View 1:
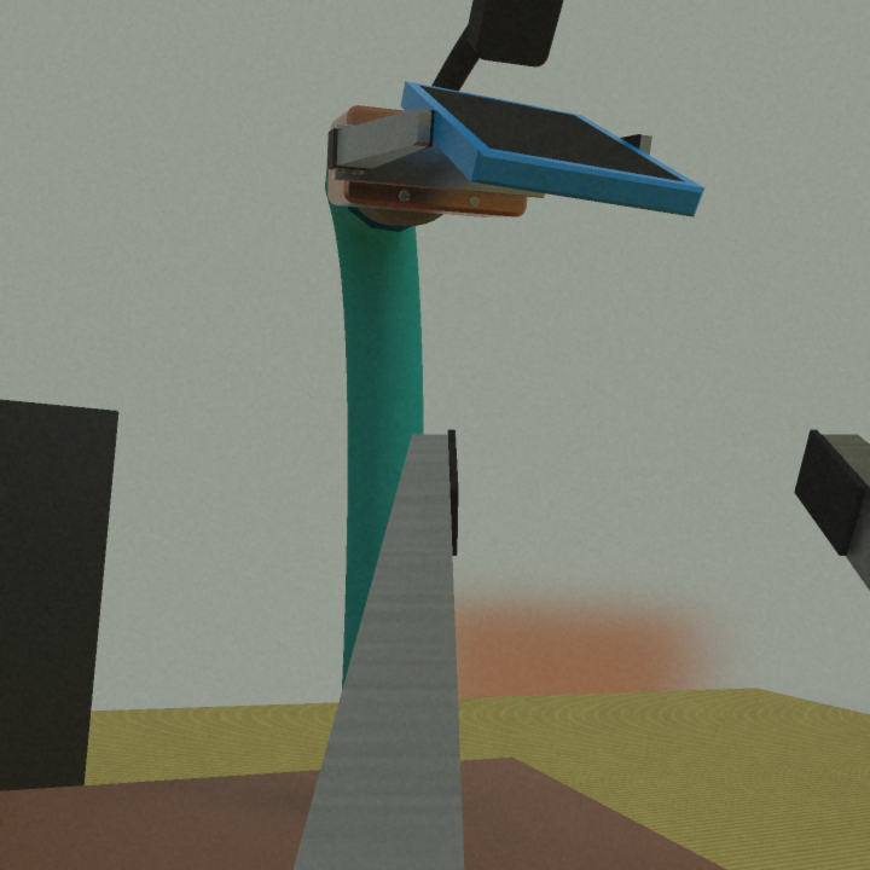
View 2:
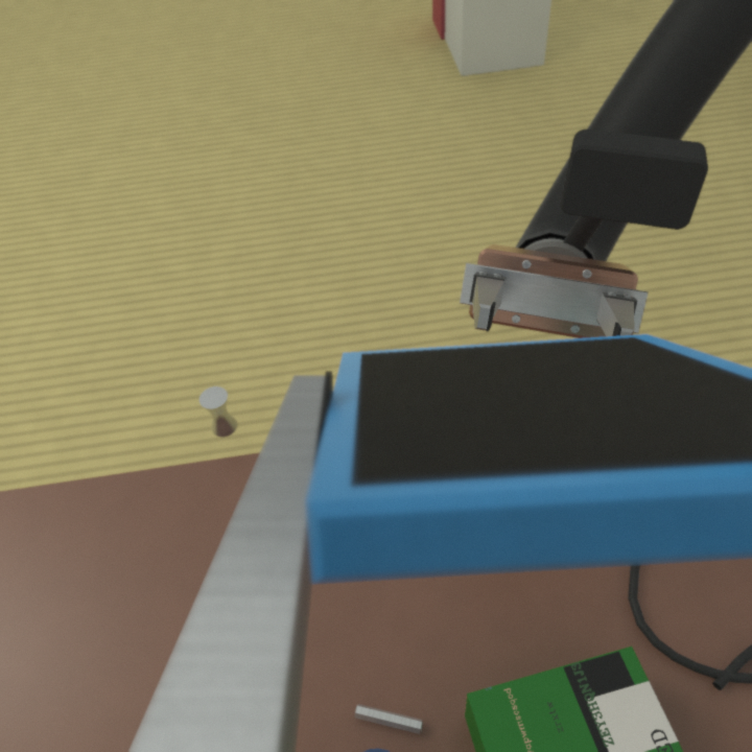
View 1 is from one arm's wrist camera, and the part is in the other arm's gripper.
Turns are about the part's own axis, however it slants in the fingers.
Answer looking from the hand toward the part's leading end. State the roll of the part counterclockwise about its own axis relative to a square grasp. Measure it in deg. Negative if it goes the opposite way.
+3.5
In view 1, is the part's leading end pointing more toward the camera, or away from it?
toward
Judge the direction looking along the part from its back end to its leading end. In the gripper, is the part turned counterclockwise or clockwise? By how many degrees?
counterclockwise, 3.5 deg
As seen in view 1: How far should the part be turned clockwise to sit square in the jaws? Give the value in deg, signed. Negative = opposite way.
-3.5
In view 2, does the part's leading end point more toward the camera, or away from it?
away
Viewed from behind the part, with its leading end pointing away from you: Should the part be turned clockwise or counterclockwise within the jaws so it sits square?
clockwise
